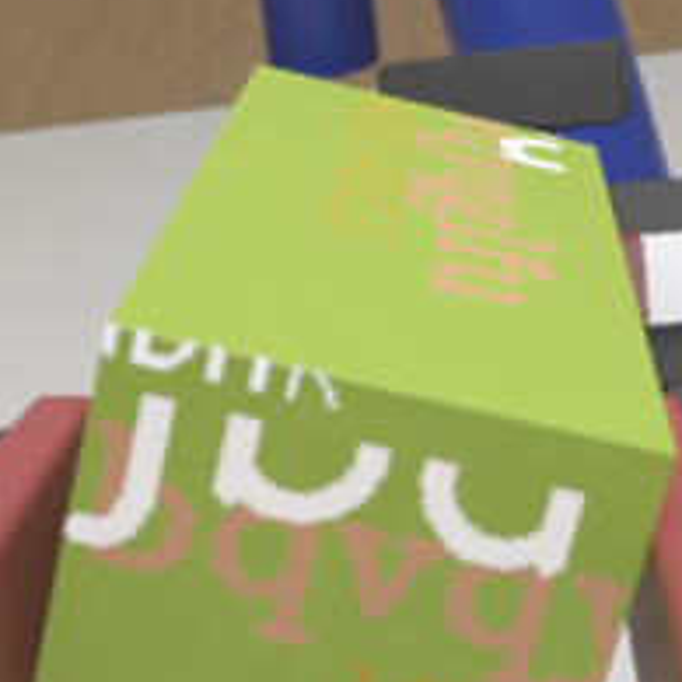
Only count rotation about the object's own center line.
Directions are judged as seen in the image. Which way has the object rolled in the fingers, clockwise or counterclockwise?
clockwise
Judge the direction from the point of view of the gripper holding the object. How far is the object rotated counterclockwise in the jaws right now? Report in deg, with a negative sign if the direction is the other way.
-14
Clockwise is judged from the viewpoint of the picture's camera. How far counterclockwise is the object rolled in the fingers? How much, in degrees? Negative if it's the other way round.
-14
